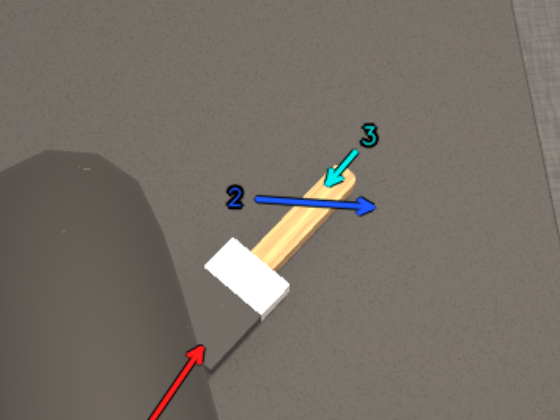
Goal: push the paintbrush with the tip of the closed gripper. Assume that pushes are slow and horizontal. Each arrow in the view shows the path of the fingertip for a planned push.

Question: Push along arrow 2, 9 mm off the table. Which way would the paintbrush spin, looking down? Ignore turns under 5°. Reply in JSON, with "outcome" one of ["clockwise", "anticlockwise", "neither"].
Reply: {"outcome": "clockwise"}
